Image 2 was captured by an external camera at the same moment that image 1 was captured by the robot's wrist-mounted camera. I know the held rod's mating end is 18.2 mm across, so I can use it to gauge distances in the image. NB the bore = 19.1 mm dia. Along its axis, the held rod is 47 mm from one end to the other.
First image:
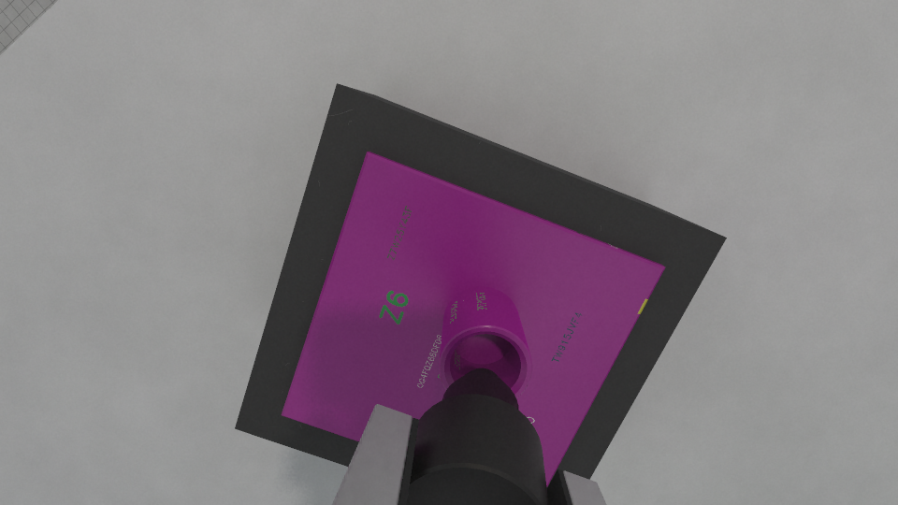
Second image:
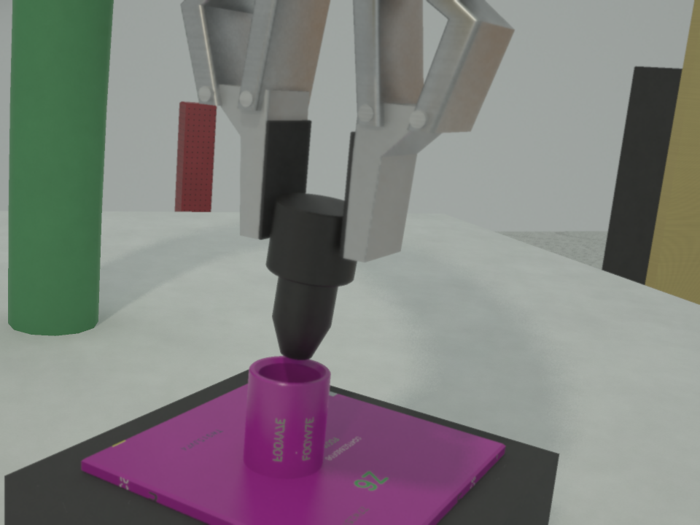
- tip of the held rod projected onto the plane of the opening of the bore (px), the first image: [481, 376]
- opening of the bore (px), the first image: [485, 369]
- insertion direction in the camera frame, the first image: [0.03, -0.27, 0.96]
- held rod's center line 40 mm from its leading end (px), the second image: [317, 228]
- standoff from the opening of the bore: 4.6 mm
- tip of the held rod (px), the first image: [482, 385]
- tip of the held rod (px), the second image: [296, 353]
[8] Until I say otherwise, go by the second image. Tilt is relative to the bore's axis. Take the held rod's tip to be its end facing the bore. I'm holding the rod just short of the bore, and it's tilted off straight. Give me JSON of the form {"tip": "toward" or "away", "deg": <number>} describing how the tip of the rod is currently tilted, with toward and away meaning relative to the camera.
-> {"tip": "away", "deg": 3}
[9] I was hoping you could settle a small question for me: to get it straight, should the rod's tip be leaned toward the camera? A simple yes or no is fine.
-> Yes
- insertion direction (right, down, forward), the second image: [-0.09, 0.97, 0.22]
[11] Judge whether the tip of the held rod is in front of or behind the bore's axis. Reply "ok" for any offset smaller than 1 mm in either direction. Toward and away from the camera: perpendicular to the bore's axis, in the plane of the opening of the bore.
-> behind
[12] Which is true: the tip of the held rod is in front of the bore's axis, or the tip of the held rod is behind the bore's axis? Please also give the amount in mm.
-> behind, 1.9 mm
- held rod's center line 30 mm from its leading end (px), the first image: [474, 464]
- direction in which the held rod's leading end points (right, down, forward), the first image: [0.12, -0.23, 0.97]
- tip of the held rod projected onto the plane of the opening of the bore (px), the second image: [295, 367]
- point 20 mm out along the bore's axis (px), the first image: [489, 415]
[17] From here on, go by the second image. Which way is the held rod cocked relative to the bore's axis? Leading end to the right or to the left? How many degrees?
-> left, 5°
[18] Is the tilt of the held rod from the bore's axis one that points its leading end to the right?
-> no
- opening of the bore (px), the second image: [290, 369]
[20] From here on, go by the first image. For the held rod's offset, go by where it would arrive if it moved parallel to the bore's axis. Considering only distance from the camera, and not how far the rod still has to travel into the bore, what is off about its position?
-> It is too far from the camera
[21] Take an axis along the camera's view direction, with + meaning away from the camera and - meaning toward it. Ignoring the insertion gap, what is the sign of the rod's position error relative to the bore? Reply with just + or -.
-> +
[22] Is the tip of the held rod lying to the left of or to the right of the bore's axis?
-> left
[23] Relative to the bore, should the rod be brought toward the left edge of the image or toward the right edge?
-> It should be brought toward the right edge.
